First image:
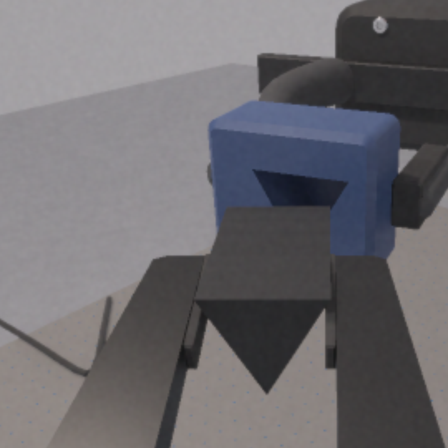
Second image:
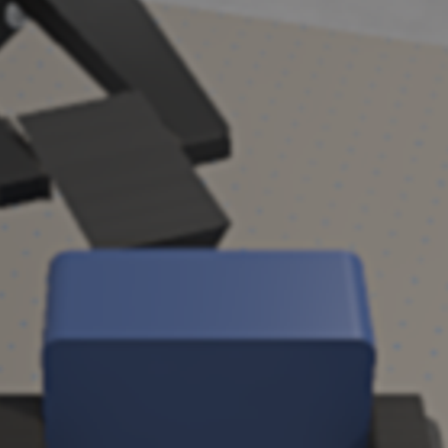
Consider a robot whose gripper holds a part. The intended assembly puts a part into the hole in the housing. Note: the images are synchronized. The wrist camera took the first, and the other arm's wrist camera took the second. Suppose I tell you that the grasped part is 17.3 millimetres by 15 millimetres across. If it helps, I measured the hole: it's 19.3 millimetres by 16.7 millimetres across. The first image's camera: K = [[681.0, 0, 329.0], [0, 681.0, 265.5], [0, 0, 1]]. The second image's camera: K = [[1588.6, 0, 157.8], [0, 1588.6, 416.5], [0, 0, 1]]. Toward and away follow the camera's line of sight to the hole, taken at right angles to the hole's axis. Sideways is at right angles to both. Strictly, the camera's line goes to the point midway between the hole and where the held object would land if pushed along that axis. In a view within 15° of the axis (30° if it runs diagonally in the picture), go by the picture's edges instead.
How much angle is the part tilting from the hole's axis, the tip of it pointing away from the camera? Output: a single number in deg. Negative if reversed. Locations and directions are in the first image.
15
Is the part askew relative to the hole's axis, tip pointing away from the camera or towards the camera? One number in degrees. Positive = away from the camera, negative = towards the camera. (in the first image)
15
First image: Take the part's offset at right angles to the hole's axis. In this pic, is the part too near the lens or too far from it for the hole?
Too near
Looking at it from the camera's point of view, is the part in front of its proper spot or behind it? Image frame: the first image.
front
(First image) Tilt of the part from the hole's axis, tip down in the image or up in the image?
up
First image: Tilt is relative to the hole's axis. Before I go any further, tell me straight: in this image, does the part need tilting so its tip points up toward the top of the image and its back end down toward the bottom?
No
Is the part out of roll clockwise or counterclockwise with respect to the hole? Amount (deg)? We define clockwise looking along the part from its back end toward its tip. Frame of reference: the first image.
0°
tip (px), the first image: (279, 233)
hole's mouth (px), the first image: (299, 203)
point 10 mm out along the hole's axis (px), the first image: (277, 224)
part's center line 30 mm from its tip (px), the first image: (264, 327)
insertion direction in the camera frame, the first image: [0.36, -0.43, 0.83]
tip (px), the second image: (164, 272)
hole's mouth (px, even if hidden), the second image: (181, 343)
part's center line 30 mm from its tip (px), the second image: (82, 140)
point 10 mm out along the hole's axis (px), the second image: (180, 288)
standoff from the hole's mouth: 13.1 mm
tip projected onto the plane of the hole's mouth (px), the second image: (164, 344)
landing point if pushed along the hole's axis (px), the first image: (309, 205)
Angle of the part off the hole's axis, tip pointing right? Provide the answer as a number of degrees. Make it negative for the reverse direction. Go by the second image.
21
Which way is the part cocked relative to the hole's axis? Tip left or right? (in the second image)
right
